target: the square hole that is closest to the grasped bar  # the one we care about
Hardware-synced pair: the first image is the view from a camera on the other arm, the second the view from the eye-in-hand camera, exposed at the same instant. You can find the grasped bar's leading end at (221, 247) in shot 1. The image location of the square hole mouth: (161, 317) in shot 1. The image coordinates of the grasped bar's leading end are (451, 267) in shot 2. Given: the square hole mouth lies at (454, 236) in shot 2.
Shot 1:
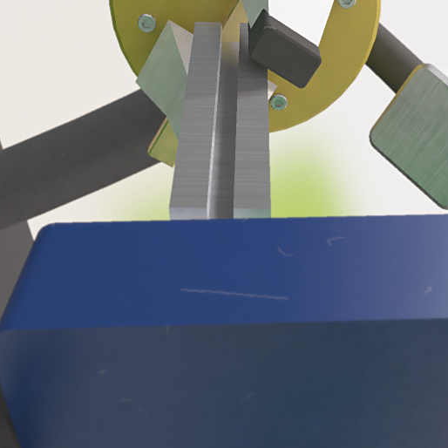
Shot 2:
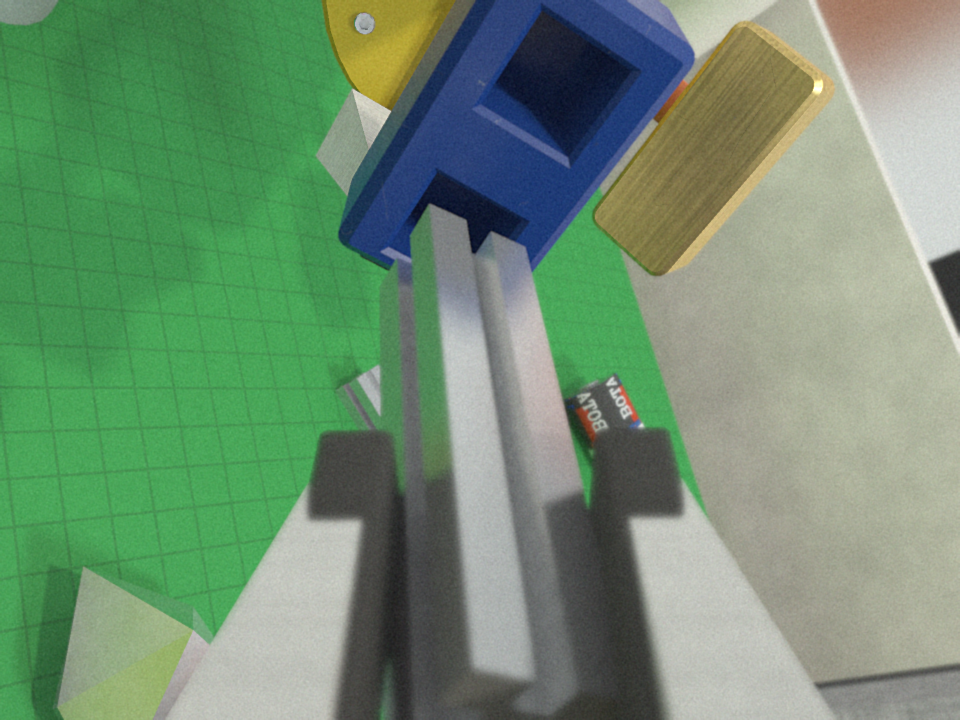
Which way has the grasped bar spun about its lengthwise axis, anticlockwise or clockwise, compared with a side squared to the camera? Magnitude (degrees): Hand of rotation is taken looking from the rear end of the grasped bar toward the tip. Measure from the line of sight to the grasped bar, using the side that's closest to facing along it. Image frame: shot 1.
clockwise, 3.8°
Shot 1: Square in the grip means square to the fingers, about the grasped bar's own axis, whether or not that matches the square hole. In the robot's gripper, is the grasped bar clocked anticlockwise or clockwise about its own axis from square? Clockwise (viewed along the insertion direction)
clockwise
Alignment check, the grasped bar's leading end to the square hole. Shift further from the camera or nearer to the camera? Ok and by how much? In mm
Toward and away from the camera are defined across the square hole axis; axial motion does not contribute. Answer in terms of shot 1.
nearer, 3 mm
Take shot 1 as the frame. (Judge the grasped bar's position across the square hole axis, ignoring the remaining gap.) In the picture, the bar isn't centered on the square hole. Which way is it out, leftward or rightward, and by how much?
Rightward, 7 mm
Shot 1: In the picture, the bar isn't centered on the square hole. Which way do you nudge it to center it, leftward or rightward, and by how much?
Leftward, 7 mm
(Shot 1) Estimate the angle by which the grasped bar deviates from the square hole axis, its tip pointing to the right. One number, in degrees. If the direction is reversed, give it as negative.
0.6
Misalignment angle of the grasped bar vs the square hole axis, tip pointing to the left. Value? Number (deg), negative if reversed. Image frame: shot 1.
-0.6
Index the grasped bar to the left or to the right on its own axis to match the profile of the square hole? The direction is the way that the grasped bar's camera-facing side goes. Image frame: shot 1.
left
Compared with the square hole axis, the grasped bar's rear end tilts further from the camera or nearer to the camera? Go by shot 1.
nearer
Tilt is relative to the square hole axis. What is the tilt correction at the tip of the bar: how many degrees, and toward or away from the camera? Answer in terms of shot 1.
6.0° toward the camera
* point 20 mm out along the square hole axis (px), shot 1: (174, 234)
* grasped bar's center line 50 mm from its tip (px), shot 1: (229, 91)
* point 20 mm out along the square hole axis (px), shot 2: (451, 305)
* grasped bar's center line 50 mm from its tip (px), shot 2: (487, 565)
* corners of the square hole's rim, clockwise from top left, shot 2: (436, 174), (522, 223), (470, 293), (388, 250)
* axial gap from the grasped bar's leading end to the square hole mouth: 22 mm
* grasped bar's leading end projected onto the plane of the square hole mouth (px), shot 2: (455, 194)
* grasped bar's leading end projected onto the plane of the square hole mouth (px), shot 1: (216, 339)
